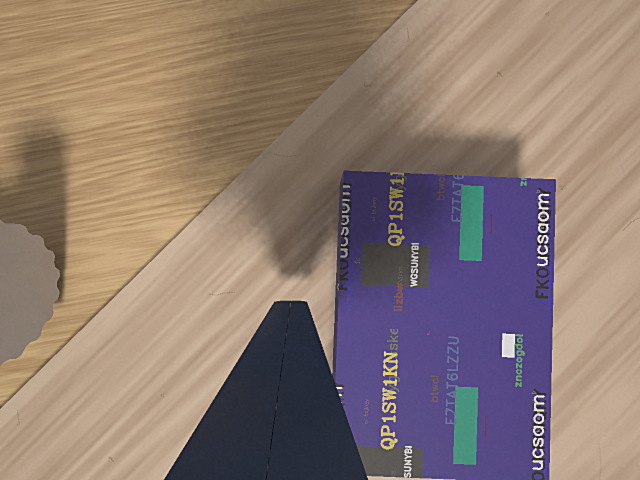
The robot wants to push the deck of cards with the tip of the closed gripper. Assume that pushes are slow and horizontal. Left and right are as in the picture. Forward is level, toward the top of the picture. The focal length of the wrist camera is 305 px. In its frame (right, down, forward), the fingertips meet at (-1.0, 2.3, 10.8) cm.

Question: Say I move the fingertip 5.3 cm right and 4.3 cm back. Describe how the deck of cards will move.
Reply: It slides, and turns counterclockwise by about 40° (seen from above).
